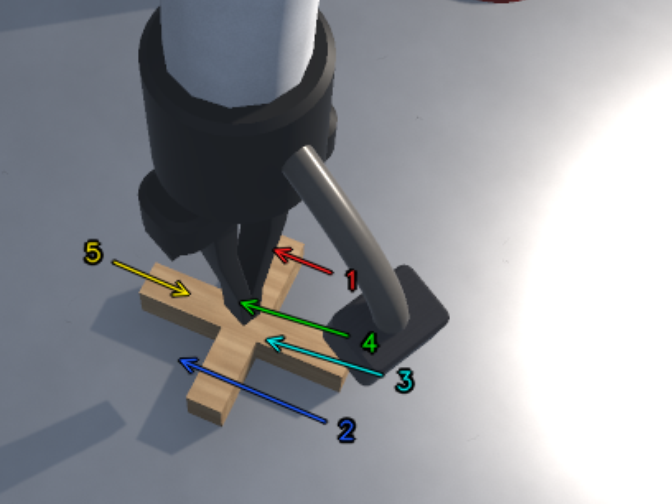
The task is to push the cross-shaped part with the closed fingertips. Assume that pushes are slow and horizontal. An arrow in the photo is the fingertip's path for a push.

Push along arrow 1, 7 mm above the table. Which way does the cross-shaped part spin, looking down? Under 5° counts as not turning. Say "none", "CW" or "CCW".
CCW
